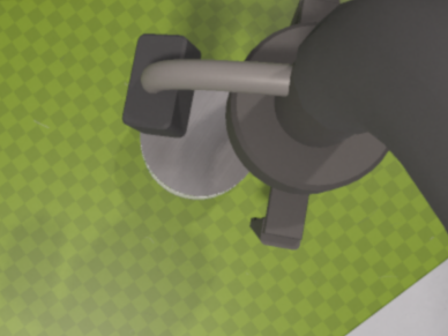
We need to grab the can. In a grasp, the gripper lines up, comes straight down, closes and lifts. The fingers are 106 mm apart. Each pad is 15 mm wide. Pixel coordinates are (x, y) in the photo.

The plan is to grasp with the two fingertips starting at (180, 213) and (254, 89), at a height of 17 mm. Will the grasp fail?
No.
